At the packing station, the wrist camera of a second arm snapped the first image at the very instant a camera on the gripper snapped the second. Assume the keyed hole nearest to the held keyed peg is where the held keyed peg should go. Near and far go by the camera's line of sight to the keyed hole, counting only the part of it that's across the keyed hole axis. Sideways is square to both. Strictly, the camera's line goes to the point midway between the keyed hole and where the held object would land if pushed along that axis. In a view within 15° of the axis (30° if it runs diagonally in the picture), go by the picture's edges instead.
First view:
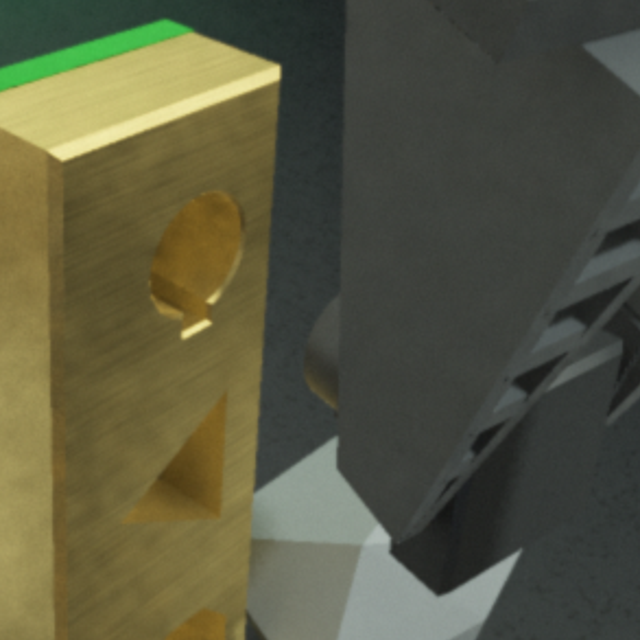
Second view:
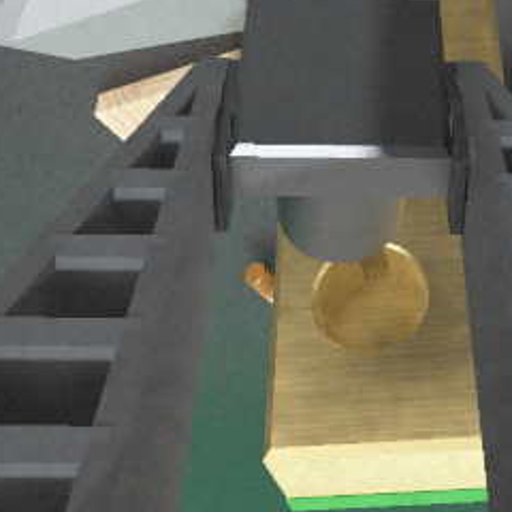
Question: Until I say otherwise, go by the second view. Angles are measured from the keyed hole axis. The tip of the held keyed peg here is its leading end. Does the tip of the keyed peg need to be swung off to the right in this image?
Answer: Yes.
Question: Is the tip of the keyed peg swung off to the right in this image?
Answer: No.
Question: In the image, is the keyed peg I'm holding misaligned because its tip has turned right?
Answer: No
